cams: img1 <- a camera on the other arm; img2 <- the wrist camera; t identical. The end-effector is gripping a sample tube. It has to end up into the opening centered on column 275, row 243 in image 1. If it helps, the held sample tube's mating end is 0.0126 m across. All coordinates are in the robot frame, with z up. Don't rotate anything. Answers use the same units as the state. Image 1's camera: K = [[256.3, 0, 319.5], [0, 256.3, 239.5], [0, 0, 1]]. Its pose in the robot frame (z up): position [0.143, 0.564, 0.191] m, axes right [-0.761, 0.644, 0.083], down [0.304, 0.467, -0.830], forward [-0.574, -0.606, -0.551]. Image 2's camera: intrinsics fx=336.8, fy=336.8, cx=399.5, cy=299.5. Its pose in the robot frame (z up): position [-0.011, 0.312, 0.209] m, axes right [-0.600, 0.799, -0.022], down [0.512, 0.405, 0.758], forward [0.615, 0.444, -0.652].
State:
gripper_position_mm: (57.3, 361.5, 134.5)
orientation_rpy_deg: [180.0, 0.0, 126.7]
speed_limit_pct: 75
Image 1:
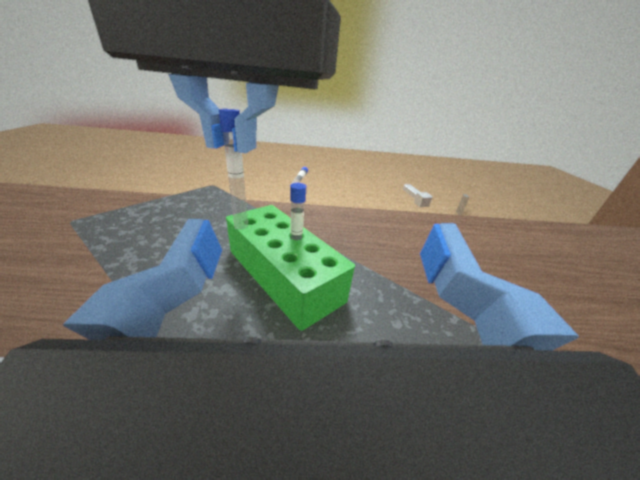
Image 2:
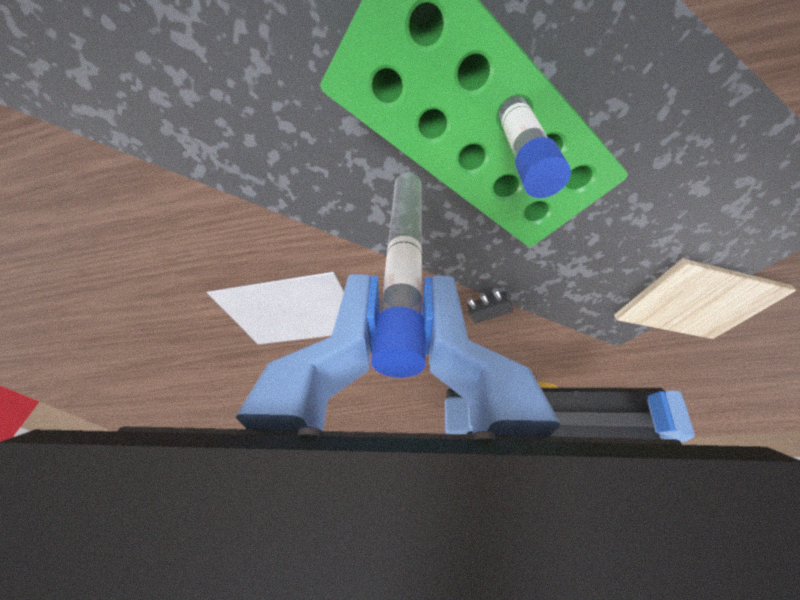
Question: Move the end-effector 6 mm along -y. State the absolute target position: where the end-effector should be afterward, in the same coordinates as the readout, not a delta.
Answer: (57.3, 355.5, 134.5)
